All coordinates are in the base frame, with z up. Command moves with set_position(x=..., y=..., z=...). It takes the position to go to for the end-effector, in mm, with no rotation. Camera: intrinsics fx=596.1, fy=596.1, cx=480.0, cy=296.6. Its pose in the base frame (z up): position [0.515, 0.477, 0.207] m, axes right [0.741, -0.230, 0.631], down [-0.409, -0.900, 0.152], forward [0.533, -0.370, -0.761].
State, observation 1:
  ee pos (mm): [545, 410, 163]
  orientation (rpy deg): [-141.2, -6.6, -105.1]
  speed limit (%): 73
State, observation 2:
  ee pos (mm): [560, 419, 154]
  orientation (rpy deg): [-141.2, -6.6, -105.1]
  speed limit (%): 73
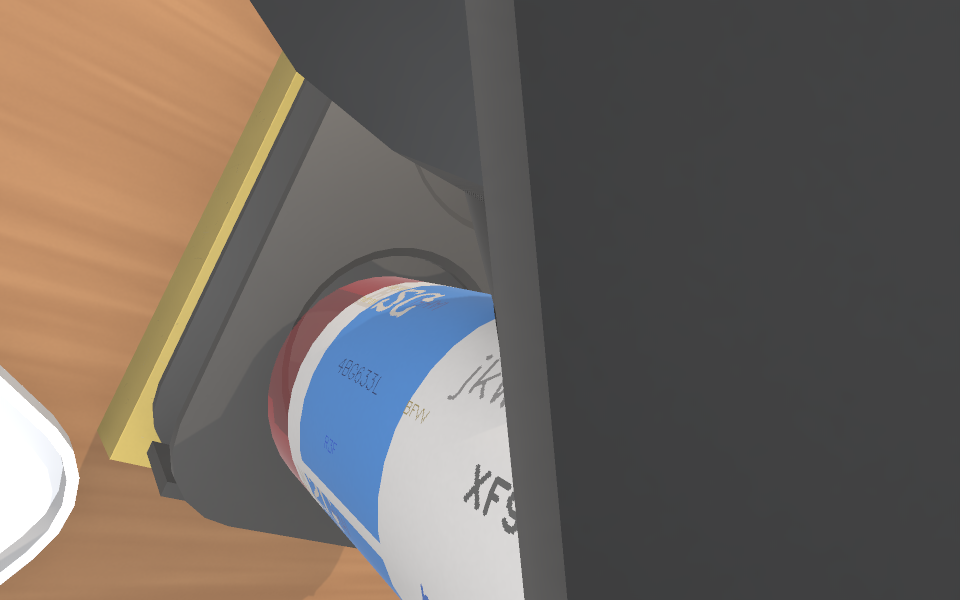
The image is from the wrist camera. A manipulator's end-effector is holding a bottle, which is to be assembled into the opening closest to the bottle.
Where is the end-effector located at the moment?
[560, 419, 154]

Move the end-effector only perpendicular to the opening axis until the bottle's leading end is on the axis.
set_position(x=570, y=417, z=155)

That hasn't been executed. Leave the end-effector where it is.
set_position(x=560, y=419, z=154)

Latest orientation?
[-141.2, -6.6, -105.1]
